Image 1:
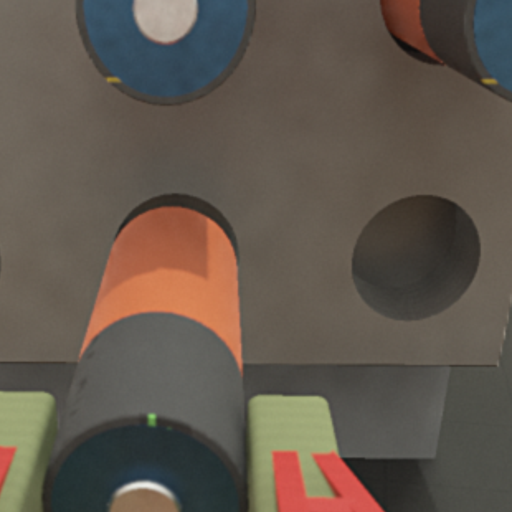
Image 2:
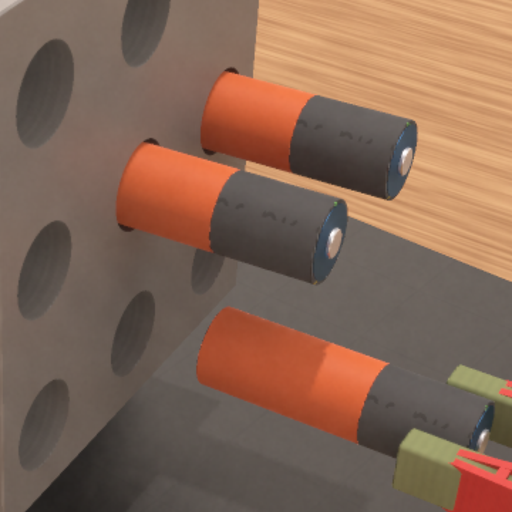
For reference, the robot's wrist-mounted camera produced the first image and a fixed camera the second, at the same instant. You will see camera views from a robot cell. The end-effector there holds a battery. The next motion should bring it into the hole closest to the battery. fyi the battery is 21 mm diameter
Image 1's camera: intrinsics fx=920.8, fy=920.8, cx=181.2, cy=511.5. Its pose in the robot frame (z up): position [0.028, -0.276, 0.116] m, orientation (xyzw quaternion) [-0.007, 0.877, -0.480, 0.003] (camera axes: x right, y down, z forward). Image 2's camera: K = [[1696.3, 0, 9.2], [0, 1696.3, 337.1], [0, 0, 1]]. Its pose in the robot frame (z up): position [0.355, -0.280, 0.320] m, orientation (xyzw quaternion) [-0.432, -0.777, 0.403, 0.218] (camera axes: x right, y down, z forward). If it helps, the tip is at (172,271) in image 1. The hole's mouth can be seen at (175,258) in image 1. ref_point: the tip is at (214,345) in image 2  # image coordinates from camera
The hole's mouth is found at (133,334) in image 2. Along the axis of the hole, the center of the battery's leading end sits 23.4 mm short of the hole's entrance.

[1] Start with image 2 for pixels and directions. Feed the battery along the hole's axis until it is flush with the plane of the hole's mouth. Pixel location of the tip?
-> (134,317)
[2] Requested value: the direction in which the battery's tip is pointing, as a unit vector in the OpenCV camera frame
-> [-0.84, -0.33, 0.44]
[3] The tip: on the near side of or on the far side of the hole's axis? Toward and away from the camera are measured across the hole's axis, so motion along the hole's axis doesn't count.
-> near side
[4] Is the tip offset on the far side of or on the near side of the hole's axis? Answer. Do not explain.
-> near side
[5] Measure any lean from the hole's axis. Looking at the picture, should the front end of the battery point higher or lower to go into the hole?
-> lower
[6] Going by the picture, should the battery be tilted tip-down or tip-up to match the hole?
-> tip-down
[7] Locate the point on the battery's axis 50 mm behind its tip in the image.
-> (399,413)
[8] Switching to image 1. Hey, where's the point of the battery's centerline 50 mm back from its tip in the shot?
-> (155,415)
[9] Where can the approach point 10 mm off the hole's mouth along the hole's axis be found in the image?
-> (174,276)
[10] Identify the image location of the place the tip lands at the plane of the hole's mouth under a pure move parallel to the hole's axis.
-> (175,230)
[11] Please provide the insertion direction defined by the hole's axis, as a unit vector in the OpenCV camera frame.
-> [0.02, -0.54, 0.84]
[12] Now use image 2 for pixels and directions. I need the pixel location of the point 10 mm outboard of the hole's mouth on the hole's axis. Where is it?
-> (167,345)
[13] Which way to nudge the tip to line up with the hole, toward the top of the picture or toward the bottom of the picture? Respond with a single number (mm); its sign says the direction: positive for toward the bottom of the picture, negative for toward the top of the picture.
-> 4.1
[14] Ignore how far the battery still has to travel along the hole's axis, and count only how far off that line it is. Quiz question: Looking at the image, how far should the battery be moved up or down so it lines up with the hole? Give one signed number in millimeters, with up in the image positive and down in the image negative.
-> -4.1 mm
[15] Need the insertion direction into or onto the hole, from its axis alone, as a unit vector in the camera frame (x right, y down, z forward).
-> [-0.85, -0.30, 0.44]
